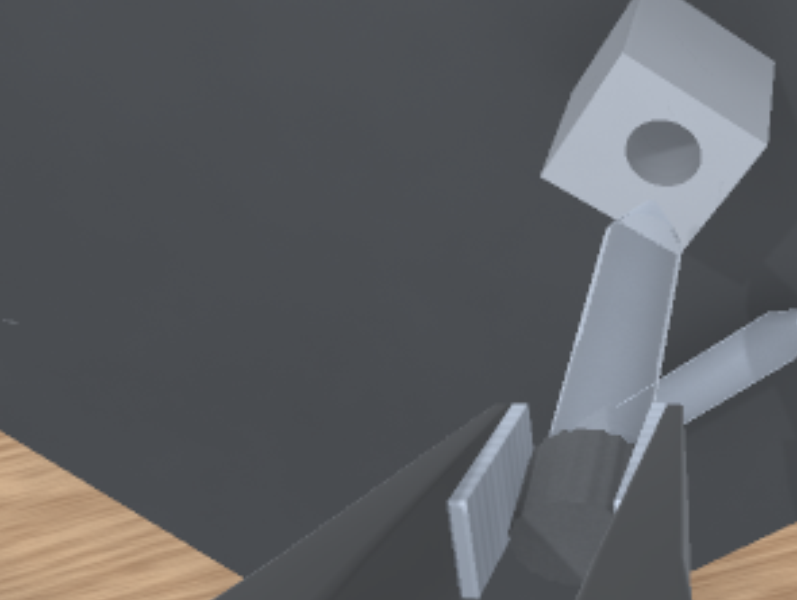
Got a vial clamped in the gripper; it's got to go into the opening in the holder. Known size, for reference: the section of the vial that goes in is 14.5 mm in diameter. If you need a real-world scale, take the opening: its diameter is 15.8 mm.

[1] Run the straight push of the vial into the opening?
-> Yes. It's lined up and straight, so guide it straight in.
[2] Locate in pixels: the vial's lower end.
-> (651, 208)
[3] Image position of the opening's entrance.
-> (663, 153)
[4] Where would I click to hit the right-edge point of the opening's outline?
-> (700, 163)
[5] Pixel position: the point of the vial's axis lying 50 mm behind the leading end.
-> (612, 380)
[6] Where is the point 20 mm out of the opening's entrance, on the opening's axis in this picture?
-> (651, 206)
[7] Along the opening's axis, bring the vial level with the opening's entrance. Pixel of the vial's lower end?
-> (663, 153)
